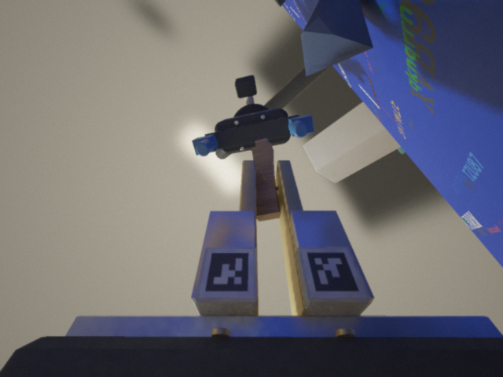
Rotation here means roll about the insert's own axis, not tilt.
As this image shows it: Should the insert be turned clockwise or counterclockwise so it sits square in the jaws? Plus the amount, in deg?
clockwise, 19 degrees
